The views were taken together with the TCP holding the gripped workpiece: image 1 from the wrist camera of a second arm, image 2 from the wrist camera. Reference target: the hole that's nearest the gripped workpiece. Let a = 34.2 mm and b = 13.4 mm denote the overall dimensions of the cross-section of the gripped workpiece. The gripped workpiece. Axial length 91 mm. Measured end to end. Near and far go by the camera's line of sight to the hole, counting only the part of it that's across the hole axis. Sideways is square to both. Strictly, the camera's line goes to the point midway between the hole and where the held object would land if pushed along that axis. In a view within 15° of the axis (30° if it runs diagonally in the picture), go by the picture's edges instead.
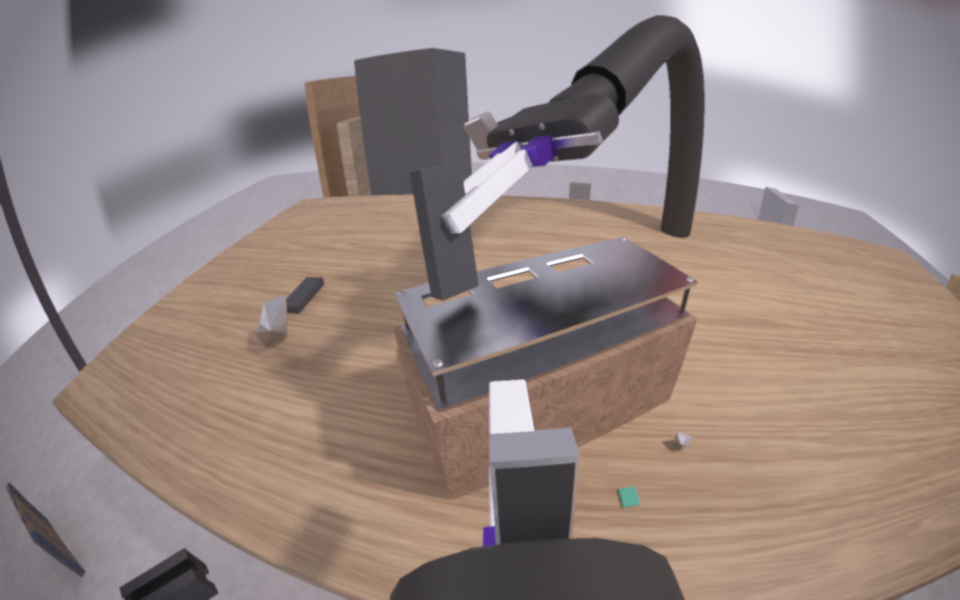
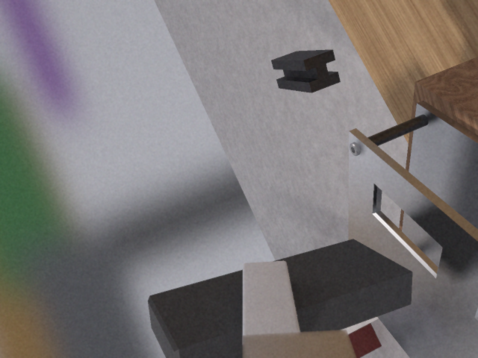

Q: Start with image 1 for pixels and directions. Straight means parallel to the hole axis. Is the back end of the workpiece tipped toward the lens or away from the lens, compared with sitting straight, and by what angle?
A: Away from the lens, 14.4°

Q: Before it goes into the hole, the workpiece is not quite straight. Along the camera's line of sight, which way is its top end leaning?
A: Away from the camera

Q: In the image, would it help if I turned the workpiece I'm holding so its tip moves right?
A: No

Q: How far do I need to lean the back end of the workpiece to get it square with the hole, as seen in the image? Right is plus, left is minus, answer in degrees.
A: 3.6°

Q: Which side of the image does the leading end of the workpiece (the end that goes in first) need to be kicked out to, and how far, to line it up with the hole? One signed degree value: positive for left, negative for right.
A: 3.6°

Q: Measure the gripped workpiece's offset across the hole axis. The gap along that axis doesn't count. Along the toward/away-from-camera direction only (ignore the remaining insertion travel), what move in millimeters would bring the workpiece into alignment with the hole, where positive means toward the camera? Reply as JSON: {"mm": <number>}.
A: {"mm": -14.7}

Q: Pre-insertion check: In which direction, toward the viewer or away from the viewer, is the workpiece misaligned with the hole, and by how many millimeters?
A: Toward the viewer, 14.7 mm

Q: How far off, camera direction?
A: 14.7 mm too close to the camera.

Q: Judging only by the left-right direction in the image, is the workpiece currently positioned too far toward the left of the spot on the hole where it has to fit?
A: No
